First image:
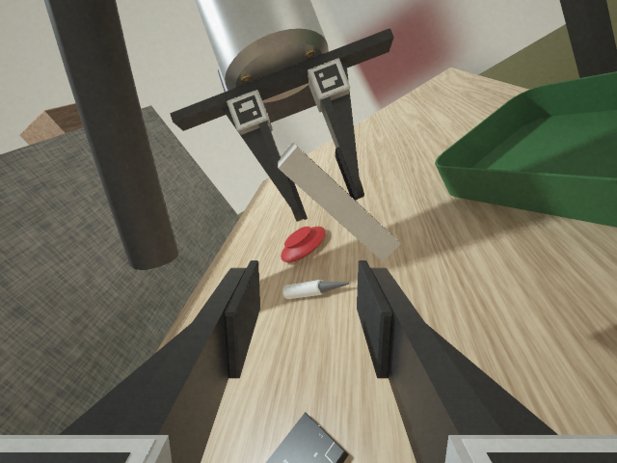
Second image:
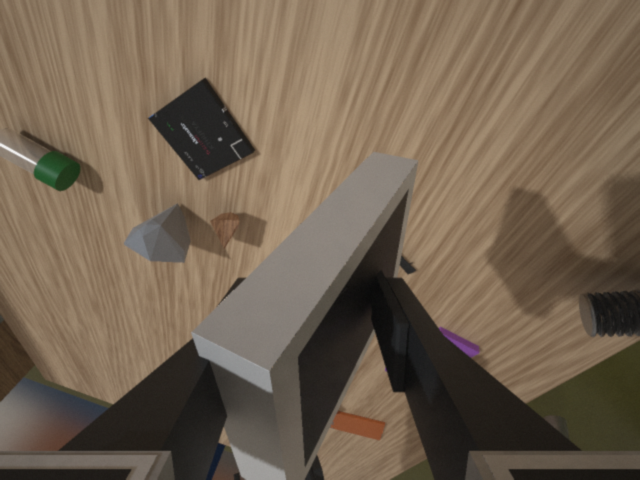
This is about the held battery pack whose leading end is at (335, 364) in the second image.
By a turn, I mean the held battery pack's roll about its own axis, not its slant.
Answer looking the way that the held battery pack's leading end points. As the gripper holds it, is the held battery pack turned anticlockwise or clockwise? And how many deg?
Clockwise, 27.5 deg
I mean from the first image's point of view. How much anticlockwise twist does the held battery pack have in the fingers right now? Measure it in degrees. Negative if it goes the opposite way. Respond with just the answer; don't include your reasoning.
27.5
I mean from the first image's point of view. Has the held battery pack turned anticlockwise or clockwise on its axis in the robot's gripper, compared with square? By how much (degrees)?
Anticlockwise, 27.5 deg
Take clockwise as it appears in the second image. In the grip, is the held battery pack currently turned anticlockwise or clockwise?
Clockwise
